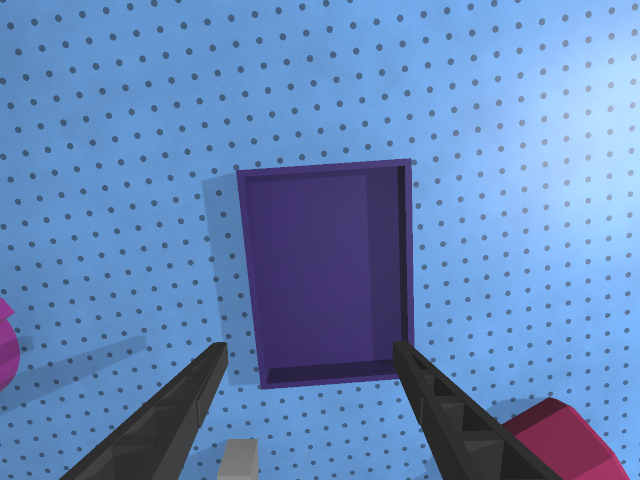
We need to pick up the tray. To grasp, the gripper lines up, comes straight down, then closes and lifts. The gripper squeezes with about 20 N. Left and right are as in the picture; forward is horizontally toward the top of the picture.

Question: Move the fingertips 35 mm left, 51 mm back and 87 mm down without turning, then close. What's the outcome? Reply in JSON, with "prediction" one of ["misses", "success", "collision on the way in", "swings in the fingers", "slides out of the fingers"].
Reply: {"prediction": "misses"}

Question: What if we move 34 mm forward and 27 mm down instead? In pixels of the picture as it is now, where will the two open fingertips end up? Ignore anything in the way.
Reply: [239, 244] and [380, 244]

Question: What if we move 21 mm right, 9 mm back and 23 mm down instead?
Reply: [291, 343] and [428, 342]

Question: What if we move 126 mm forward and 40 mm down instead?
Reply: [235, 11] and [382, 13]

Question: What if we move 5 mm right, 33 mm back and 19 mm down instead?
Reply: [254, 400] and [390, 398]
